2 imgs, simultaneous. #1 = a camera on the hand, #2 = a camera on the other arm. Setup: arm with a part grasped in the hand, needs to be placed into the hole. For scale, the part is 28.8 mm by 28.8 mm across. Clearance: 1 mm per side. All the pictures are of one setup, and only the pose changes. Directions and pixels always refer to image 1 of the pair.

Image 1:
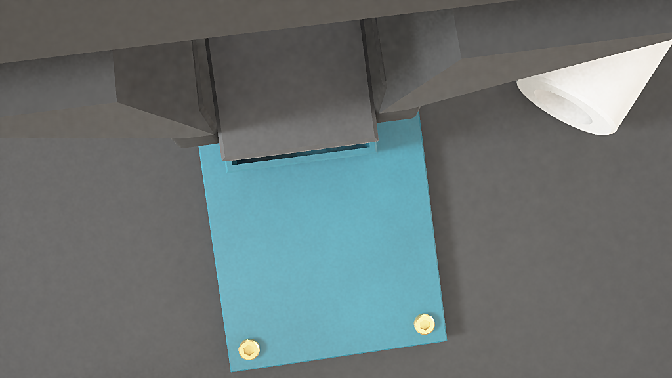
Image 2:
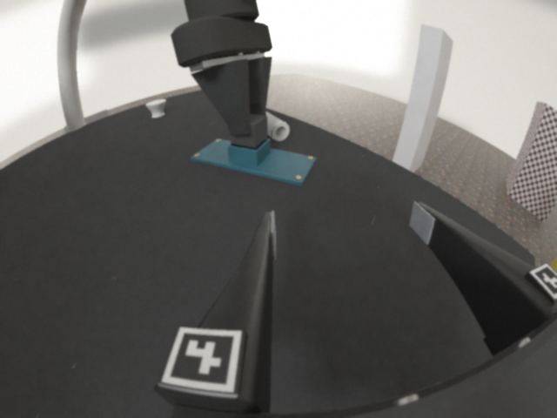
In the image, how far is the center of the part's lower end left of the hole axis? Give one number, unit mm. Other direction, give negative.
0
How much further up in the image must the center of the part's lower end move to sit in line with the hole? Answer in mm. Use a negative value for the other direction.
0
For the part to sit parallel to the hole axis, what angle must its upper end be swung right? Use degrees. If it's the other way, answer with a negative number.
0
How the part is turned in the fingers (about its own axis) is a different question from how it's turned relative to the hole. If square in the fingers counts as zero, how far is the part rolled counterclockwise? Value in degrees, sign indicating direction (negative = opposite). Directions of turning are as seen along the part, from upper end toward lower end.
0
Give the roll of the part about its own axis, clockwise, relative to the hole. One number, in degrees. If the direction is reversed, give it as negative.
0
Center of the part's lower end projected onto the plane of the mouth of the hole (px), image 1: (292, 86)
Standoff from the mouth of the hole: 2 mm

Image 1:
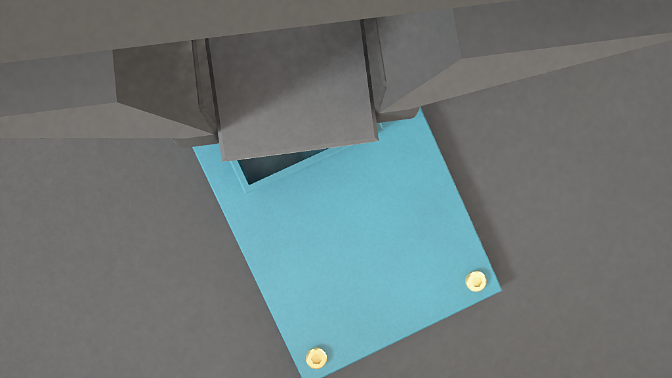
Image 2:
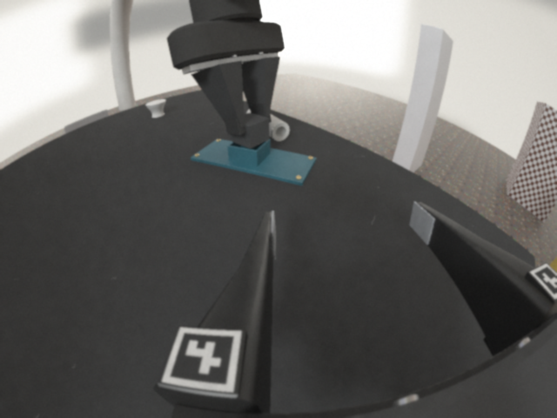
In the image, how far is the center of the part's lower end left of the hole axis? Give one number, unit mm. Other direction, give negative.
-2
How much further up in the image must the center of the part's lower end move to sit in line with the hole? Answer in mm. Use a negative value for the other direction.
-1
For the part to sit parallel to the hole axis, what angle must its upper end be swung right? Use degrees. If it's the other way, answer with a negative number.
2
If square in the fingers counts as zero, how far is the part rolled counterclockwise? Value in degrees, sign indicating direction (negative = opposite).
0
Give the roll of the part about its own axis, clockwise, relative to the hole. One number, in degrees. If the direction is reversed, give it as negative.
17
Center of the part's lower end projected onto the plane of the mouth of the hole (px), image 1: (292, 86)
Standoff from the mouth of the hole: 1 mm
